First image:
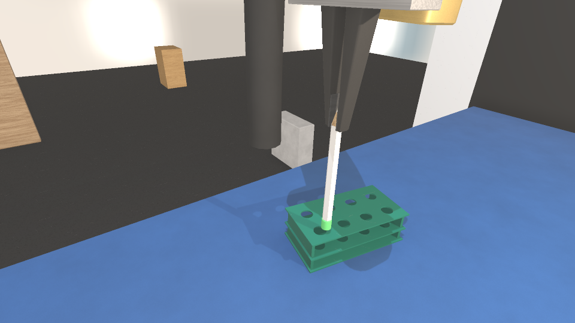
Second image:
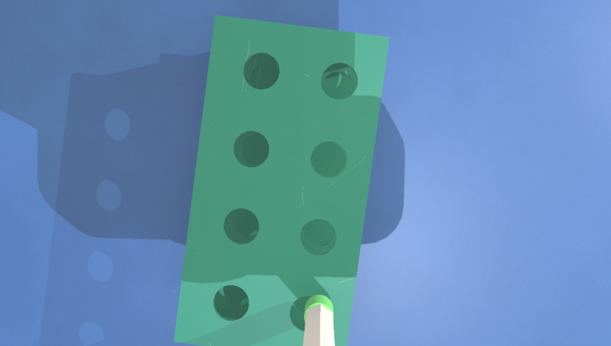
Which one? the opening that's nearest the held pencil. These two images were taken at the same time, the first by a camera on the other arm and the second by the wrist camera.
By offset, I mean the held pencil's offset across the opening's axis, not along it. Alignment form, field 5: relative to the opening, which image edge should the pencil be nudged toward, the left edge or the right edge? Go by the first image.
Left edge
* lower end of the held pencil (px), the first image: (325, 227)
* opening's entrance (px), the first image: (319, 230)
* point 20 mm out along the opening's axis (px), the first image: (321, 213)
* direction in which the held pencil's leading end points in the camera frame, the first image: [-0.02, 0.88, 0.48]
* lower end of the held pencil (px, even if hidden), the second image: (319, 307)
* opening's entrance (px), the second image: (307, 313)
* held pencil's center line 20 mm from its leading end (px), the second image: (318, 327)
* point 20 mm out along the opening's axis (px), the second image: (306, 333)
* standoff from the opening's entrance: 4.7 mm
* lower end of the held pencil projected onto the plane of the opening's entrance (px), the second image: (319, 303)
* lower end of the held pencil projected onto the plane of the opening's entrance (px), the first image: (325, 231)
